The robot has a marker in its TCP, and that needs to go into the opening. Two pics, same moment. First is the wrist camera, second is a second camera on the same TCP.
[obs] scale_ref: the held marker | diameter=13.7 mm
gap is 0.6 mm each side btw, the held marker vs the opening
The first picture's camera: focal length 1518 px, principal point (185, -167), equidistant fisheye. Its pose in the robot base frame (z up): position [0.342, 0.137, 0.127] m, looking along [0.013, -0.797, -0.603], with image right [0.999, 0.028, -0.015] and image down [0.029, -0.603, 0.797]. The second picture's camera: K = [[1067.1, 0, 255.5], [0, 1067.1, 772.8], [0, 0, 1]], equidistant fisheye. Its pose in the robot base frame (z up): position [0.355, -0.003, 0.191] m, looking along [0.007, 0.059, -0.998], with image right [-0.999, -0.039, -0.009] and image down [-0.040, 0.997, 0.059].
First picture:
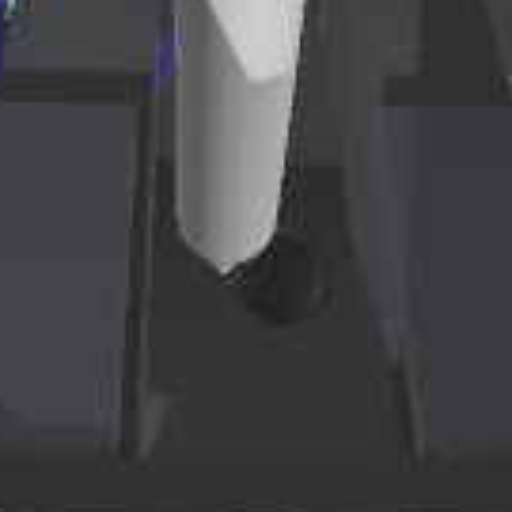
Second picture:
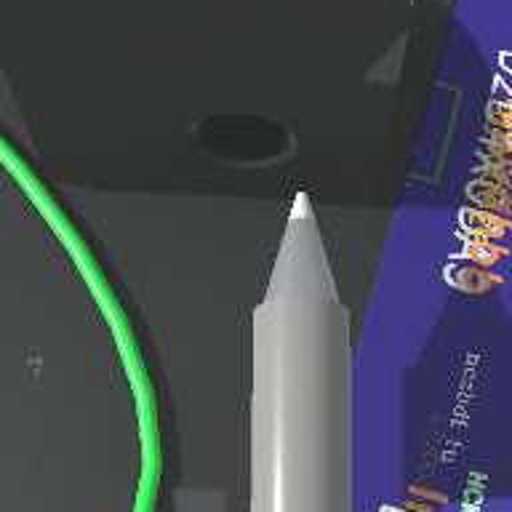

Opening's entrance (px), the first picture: (279, 275)
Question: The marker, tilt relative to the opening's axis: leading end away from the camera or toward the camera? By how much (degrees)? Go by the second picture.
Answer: 0°
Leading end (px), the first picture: (223, 268)
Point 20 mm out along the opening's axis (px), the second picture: (229, 254)
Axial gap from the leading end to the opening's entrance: 10.3 mm
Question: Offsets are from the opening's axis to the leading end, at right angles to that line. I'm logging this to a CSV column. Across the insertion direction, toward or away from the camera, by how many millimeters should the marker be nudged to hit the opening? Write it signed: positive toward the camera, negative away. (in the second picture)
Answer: -3.5
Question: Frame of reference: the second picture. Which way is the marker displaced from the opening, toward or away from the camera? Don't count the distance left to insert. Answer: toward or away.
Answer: toward
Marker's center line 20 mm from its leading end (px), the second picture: (301, 315)
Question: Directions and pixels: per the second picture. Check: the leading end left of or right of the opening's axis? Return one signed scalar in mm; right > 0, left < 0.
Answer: 9.8
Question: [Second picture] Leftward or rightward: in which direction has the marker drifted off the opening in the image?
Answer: Rightward
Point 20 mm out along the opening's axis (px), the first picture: (297, 228)
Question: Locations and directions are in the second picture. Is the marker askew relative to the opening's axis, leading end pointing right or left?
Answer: Left
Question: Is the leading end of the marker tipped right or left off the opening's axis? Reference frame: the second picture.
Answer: Left
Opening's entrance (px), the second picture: (241, 142)
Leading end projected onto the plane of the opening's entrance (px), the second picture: (307, 137)
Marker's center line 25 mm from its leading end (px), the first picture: (227, 202)
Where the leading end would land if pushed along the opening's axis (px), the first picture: (216, 291)
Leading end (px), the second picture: (301, 194)
